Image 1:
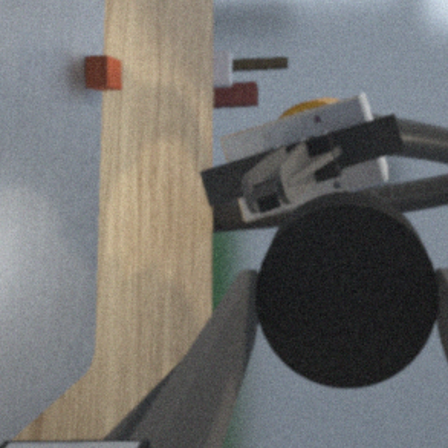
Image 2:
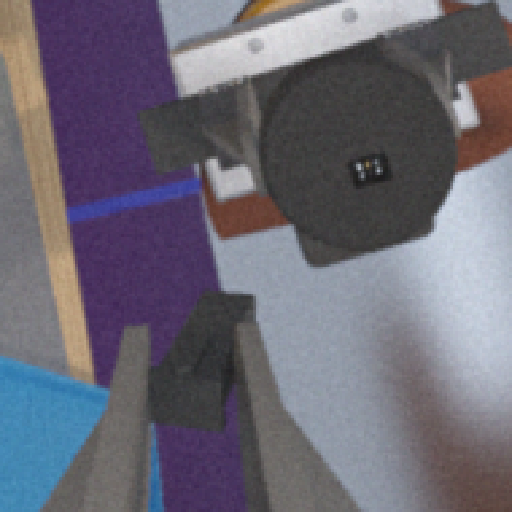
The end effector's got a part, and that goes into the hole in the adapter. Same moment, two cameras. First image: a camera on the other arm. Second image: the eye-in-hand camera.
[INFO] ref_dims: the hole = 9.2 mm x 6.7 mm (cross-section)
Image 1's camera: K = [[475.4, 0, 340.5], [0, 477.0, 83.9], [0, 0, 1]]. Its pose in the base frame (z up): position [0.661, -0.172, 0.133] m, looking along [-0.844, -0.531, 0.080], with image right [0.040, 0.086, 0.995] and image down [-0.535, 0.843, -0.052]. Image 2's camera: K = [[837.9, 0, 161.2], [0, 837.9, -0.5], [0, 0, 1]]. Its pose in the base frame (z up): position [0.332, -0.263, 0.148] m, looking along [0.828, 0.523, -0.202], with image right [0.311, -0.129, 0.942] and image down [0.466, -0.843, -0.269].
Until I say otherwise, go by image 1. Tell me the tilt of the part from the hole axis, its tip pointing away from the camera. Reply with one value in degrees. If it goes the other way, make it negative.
-4

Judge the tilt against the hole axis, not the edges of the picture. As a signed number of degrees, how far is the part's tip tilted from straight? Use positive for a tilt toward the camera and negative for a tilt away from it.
+4°

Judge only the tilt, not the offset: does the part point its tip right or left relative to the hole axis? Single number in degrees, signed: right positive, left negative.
+11

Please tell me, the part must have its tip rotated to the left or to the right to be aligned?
To the left.

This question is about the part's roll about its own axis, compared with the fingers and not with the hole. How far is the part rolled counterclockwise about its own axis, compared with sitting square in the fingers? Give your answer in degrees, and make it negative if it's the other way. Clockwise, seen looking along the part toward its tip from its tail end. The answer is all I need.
+1

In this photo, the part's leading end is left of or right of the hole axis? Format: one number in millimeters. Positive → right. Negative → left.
-31.0

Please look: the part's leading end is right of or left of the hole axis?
Left

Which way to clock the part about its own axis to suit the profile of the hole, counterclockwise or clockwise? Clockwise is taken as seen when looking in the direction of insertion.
Counterclockwise
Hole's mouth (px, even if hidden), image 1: [351, 256]
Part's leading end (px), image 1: [268, 203]
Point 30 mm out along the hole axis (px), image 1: [350, 224]
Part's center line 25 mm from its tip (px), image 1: [266, 190]
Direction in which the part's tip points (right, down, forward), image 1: [0.19, -0.01, -0.98]
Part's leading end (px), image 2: [229, 310]
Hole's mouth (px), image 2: [369, 170]
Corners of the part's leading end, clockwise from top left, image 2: [203, 288], [255, 293], [257, 331], [204, 326]
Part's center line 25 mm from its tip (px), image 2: [190, 388]
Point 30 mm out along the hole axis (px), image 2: [391, 207]
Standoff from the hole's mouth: 56.3 mm
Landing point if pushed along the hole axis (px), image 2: [237, 213]
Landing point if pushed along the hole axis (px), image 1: [236, 254]
